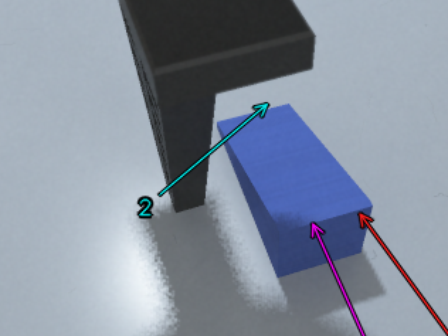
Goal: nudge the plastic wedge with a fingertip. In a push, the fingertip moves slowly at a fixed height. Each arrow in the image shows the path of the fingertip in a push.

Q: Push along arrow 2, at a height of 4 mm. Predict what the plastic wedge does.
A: It slides, and turns clockwise by about 30° (seen from above).
